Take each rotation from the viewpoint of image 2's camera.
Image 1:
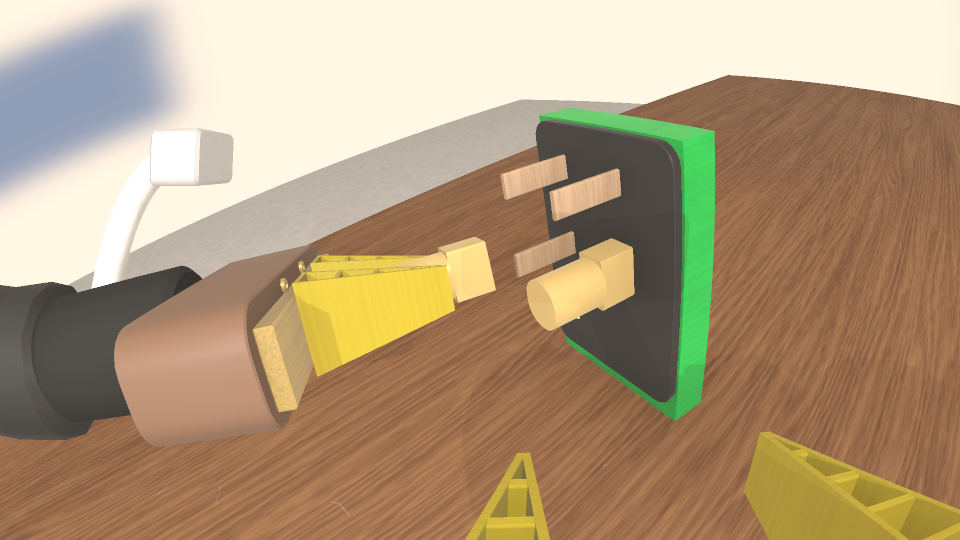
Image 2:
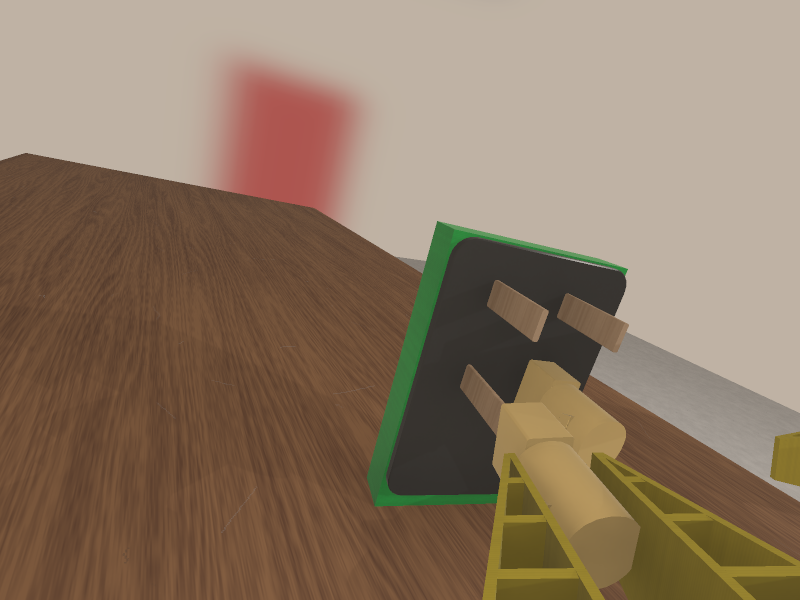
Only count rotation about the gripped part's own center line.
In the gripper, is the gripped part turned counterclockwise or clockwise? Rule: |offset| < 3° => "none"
clockwise
